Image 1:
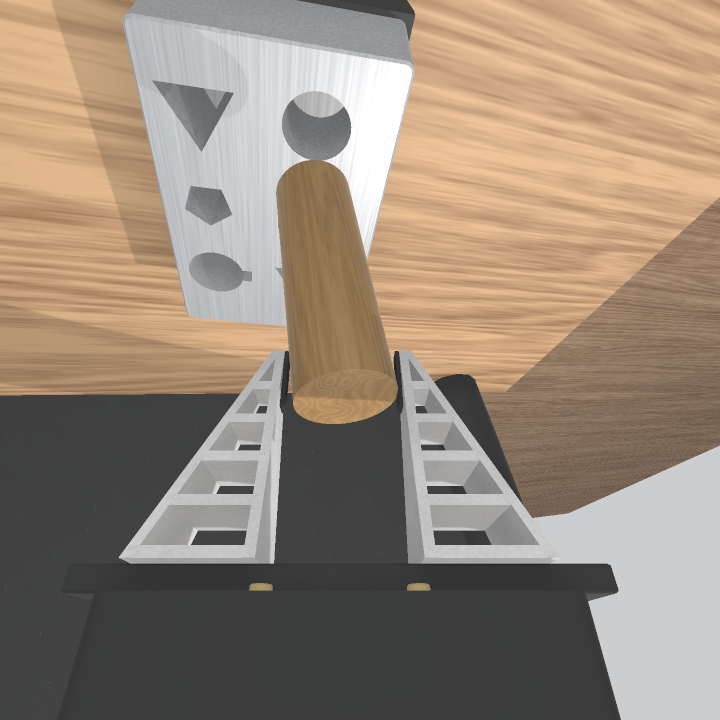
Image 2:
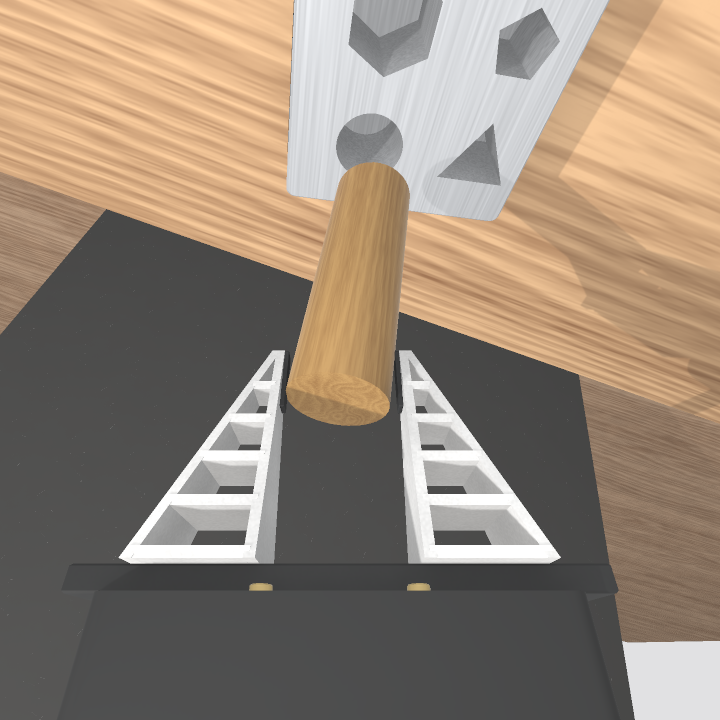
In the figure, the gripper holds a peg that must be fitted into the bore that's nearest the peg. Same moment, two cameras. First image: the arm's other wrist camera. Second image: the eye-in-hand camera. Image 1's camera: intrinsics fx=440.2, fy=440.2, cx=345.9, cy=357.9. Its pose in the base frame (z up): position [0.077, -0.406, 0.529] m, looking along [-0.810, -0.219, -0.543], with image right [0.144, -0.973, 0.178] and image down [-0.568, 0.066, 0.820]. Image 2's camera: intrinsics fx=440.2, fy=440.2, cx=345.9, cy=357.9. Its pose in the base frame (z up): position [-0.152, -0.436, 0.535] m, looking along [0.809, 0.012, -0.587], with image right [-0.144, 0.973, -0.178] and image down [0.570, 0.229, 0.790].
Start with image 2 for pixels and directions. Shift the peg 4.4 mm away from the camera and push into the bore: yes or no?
No. Swing the peg's rear end 8° right, pivoting on its leading end. Then make that move, and guide it straight in.

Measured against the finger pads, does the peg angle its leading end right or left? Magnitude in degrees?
8° right
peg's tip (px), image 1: (313, 194)
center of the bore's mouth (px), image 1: (316, 128)
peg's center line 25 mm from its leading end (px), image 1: (319, 231)
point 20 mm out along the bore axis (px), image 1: (314, 150)
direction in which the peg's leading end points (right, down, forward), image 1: [-0.14, -0.81, 0.57]
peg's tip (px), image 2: (373, 196)
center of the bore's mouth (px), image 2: (369, 147)
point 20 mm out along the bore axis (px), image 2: (370, 170)
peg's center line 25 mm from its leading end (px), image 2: (366, 234)
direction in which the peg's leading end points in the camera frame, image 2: [0.14, -0.81, 0.57]
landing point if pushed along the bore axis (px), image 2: (369, 139)
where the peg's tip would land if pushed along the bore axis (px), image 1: (317, 137)
